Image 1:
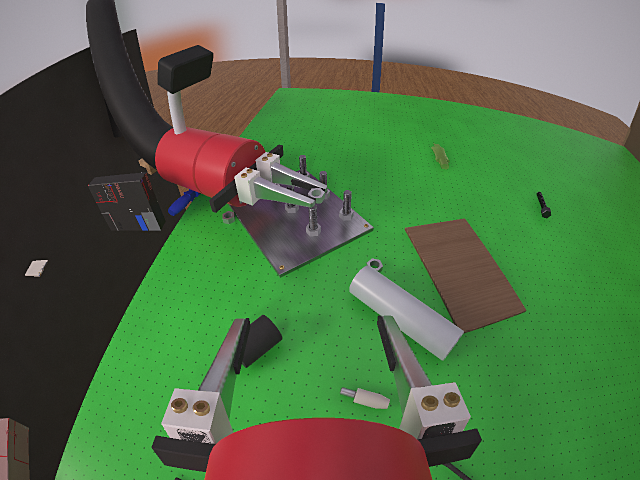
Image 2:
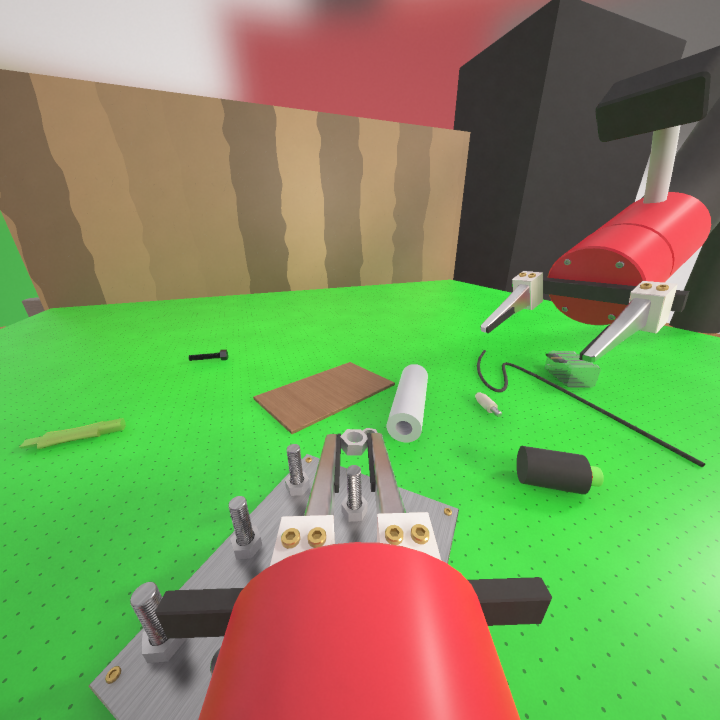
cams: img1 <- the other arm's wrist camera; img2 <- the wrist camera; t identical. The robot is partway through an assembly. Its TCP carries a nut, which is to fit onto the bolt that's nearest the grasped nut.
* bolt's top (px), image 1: [312, 207]
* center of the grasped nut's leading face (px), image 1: [316, 198]
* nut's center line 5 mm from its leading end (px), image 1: [316, 194]
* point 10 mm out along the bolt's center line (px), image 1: [312, 198]
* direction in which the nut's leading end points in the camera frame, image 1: [0.06, 0.63, 0.77]
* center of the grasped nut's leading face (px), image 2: [353, 447]
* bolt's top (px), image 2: [353, 469]
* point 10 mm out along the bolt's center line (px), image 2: [353, 455]
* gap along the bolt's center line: 11.2 mm
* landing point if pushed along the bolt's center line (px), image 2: [353, 463]
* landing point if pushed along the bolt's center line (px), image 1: [317, 208]
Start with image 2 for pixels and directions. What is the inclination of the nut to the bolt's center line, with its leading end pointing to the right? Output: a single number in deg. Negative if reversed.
-5.9
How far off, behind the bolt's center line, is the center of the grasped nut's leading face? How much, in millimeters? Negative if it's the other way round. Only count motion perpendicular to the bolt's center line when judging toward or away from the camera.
+4.4
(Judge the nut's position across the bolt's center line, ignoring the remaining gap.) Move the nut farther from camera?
No
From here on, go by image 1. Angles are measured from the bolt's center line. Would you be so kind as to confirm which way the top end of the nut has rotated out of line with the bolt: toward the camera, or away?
Toward
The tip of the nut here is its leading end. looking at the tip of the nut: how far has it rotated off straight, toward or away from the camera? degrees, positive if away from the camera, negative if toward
+5.3°
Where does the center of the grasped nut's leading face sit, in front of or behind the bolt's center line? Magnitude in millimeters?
in front, 2.2 mm
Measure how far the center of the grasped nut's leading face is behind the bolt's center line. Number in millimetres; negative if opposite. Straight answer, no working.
-2.2
